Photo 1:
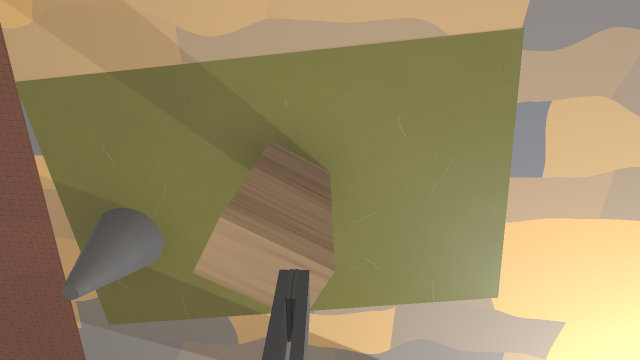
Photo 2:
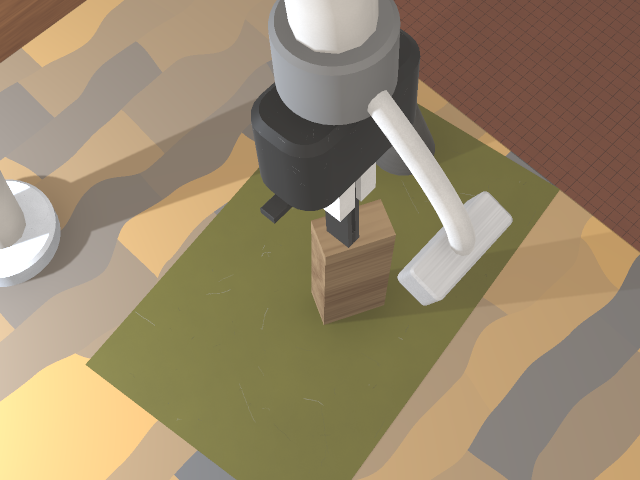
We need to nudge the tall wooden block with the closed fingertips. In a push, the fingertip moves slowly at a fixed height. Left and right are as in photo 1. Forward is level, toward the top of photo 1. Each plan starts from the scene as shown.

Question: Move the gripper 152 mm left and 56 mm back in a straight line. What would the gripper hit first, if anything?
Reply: Nothing

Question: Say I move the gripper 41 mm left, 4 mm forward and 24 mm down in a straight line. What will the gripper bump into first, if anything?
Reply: The tall wooden block

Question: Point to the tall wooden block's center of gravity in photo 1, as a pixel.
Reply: (282, 207)
